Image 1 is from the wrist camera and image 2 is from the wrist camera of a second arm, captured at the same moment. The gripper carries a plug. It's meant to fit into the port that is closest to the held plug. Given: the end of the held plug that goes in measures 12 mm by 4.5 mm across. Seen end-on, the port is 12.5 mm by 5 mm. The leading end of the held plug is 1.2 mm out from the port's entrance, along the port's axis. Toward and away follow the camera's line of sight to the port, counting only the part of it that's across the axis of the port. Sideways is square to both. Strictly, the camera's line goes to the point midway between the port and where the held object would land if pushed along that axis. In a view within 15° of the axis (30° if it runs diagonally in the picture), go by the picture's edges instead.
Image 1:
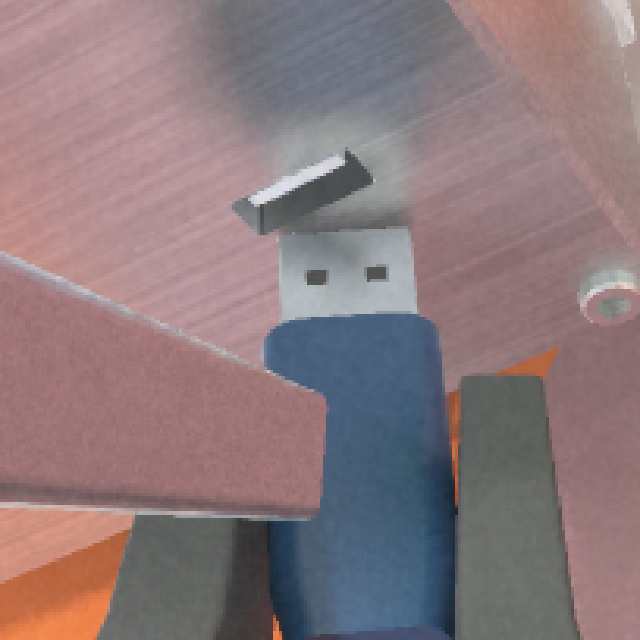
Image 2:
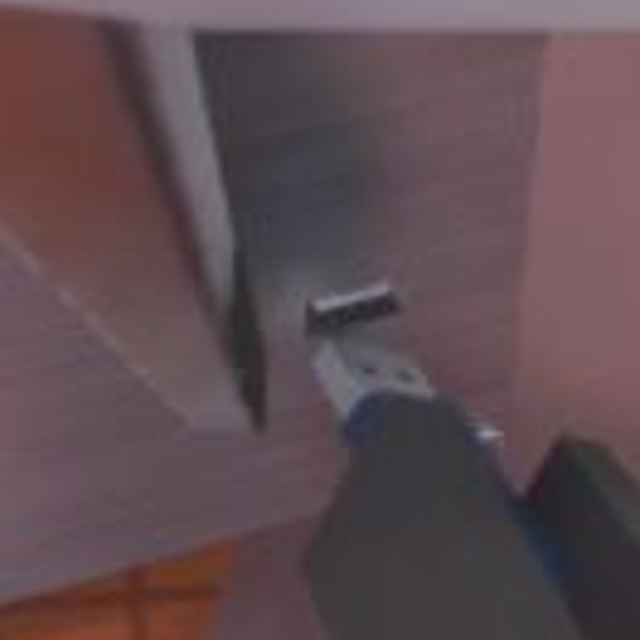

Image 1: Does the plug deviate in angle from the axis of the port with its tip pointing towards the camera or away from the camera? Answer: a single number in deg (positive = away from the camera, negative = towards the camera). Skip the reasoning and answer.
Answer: 0.0
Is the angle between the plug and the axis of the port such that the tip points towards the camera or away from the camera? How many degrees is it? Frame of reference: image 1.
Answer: 0.0 degrees
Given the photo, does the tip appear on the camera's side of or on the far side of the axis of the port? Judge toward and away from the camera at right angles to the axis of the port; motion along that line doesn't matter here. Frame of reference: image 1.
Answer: far side
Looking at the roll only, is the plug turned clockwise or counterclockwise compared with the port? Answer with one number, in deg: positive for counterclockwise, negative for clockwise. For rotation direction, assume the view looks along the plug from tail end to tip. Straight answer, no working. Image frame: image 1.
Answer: -28.9
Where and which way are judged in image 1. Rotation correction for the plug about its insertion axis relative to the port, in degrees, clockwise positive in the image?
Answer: -28.9
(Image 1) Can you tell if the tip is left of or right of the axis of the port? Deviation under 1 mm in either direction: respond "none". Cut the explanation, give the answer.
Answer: right
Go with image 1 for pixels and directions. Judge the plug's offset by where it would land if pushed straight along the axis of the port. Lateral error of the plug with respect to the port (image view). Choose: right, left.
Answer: Right
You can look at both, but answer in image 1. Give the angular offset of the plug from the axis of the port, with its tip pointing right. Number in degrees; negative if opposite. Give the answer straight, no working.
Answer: 0.0
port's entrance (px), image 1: [302, 193]
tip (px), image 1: [345, 246]
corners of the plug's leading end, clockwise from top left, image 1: [277, 233], [410, 224], [412, 258], [282, 267]
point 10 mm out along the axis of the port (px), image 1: [306, 276]
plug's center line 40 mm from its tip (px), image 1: [369, 617]
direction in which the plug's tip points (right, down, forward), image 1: [-0.10, -0.80, 0.59]
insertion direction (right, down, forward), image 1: [-0.10, -0.80, 0.59]
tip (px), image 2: [360, 358]
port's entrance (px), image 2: [355, 307]
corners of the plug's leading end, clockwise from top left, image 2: [327, 335], [408, 351], [391, 380], [309, 365]
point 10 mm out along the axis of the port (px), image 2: [389, 360]
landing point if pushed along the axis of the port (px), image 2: [356, 352]
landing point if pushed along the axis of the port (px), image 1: [345, 236]
